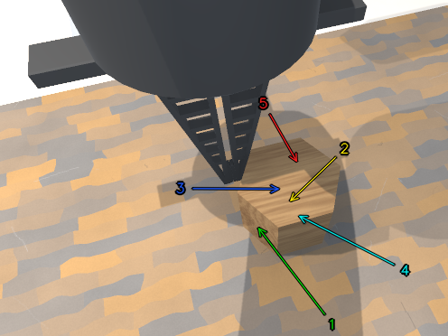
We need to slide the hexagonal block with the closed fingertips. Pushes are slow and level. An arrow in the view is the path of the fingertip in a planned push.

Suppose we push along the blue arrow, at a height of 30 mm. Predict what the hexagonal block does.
It slides along with almost no turn.

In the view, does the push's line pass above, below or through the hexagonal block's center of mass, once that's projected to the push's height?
Through it

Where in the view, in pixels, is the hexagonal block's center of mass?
(288, 198)

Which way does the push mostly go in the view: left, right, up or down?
right

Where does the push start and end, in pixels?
From (192, 188) to (278, 189)
